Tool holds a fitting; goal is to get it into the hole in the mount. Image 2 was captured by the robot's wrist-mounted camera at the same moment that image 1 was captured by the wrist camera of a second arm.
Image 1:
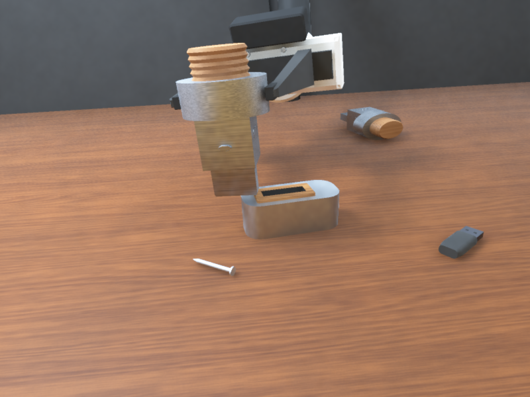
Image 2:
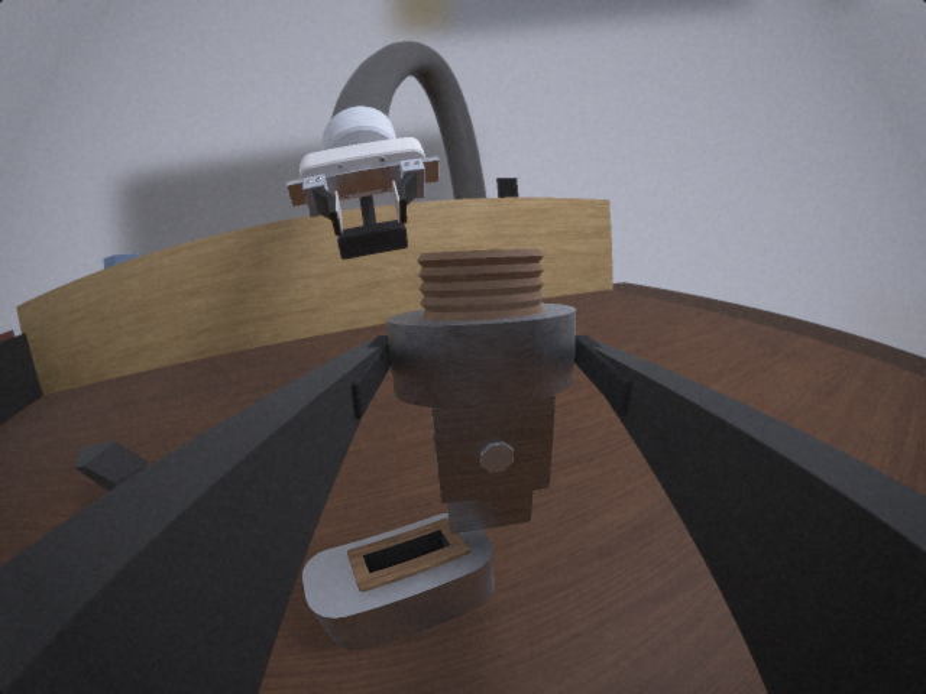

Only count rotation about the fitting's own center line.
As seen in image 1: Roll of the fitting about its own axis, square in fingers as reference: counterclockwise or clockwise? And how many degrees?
8° counterclockwise

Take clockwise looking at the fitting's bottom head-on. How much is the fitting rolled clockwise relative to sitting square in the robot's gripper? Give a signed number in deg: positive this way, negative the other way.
+8

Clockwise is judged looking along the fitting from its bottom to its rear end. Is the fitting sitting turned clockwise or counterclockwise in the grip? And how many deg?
8° clockwise

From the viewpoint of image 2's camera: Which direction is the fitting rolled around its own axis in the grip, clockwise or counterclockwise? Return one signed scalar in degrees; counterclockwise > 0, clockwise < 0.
+8
